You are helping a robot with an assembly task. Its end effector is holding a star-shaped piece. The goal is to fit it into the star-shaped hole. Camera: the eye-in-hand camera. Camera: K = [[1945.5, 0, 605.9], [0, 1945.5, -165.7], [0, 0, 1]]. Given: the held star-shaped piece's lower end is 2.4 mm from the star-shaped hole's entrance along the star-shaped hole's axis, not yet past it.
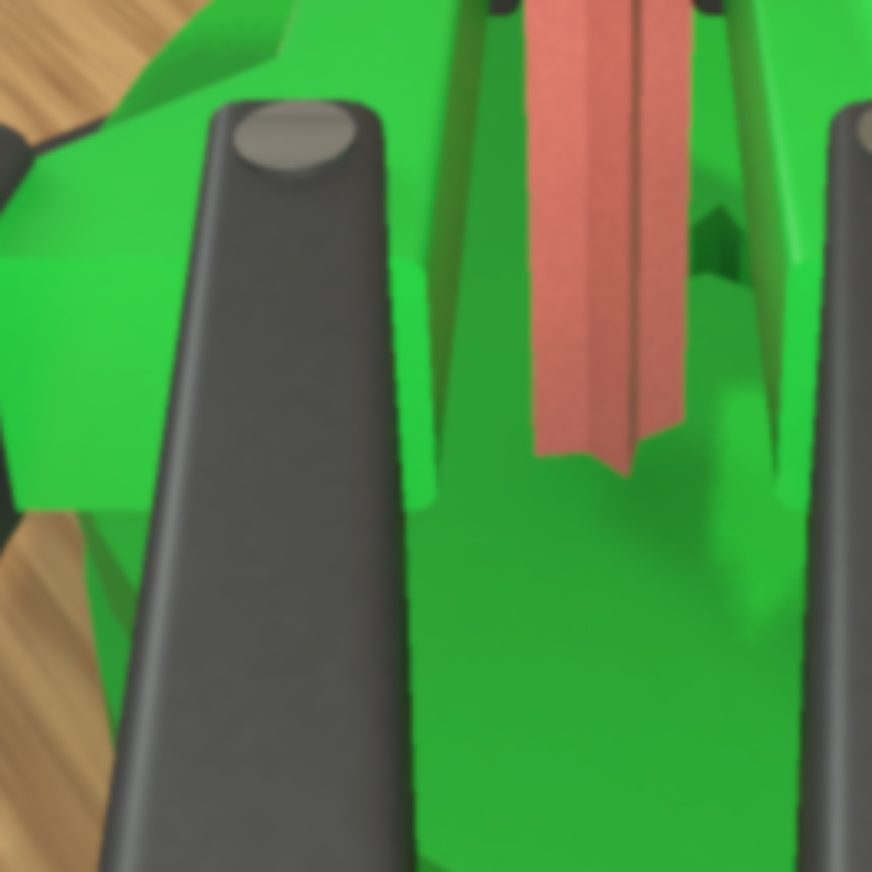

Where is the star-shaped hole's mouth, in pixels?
(714, 247)

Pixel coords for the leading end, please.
(601, 427)

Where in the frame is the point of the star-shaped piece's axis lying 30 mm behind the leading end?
(601, 78)

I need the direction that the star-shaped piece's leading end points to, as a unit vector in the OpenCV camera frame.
[0.00, 0.90, 0.43]

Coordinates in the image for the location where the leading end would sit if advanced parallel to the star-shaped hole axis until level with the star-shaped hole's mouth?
(601, 452)

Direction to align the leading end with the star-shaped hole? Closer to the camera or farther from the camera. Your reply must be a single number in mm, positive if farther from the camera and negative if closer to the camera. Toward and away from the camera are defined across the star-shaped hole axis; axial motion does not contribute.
24.4

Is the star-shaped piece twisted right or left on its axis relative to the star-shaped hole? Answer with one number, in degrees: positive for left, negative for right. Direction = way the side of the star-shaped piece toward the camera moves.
9.2

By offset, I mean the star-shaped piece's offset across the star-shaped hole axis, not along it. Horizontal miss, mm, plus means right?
-8.5 mm
